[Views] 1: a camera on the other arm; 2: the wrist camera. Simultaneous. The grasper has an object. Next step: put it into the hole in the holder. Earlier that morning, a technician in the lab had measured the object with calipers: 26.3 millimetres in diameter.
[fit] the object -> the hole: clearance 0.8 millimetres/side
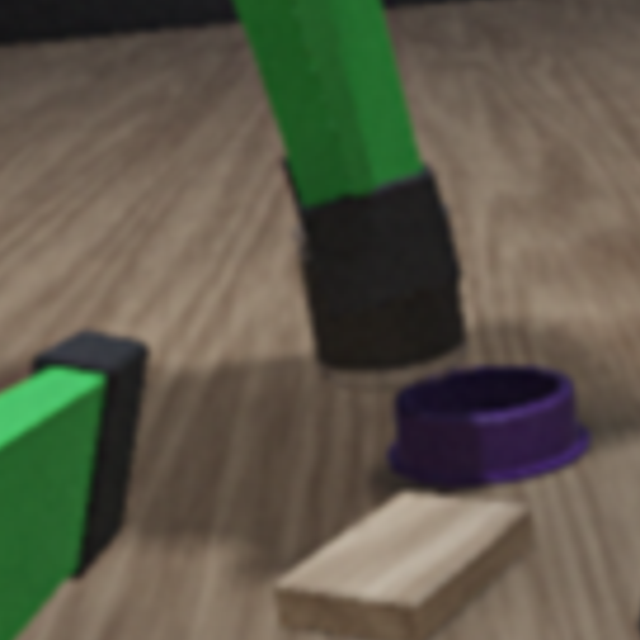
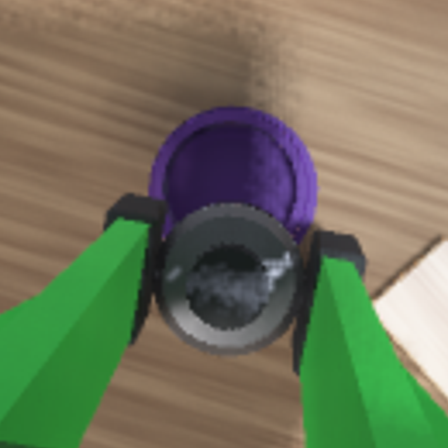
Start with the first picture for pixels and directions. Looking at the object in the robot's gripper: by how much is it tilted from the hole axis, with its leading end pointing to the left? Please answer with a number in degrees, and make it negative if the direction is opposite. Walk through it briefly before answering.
Leading end at (394, 367)
10 mm back along its center line: (386, 312)
If it were straight, that would be at (388, 311)
The difference has a component of 2.0 px to the left
At about 5.88 px/mm, that's 2.0 / 5.88 = 0.3 mm
Its rear end leans asin(0.3 / 10) = 2° that way, so its leading end points to the right
Answer: -2
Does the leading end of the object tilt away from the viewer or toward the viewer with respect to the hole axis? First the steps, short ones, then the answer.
If it were straight, the object would be seen about 74° from end-on
It's seen about 70° from end-on
Its rear end leans 74 - 70 = 4° toward the viewer, so its leading end points away from the viewer
Answer: away
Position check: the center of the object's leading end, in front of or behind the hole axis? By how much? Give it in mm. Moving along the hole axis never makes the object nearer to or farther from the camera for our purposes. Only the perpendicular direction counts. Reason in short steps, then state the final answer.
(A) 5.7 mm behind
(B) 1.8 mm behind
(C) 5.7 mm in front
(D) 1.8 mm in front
Leading end at (394, 367), hole at (483, 390)
Gap along the axis ≈ 7.5 mm
Pushed straight in, it lands at (399, 409)
Its miss has a component of 9.6 px toward the viewer
Scale that way ≈ 1.68 px/mm
Offset = 9.6 / 1.68 = 5.7 mm
Answer: C
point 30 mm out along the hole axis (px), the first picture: (466, 222)
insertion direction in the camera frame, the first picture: [0.09, 0.94, 0.32]
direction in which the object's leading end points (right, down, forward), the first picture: [0.12, 0.91, 0.39]
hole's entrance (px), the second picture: (229, 188)
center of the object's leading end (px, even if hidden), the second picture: (231, 267)
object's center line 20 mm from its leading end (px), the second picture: (229, 277)
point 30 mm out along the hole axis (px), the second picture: (216, 180)
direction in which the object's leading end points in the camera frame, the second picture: [-0.04, -0.06, 1.00]
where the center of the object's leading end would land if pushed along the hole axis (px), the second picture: (234, 266)
